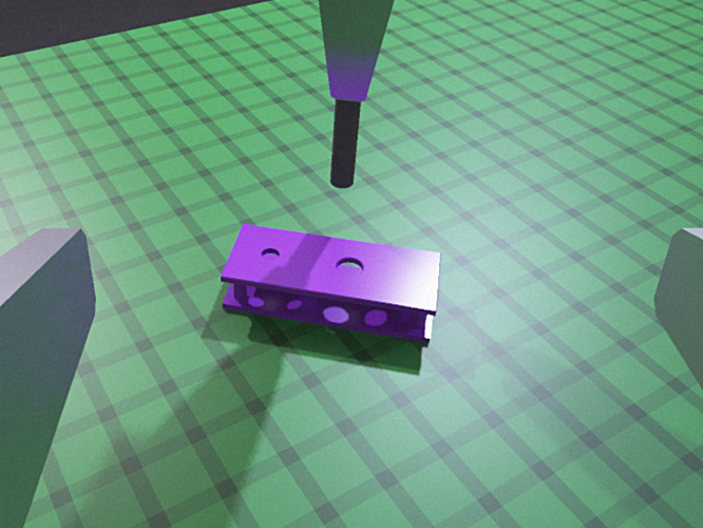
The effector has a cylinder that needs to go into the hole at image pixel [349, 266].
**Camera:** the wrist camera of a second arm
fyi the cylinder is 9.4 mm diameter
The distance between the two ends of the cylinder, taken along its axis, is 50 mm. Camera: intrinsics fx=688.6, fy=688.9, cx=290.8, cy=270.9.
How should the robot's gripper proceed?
Move the cylinder 6.0 mm right and 38.0 mm towards the camera. Then guide it straight in.
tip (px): (341, 181)
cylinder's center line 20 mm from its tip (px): (345, 138)
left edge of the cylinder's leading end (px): (330, 180)
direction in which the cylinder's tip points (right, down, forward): [-0.01, 0.72, 0.69]
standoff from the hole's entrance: 10.5 mm
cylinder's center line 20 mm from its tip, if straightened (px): (345, 137)
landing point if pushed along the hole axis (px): (340, 202)
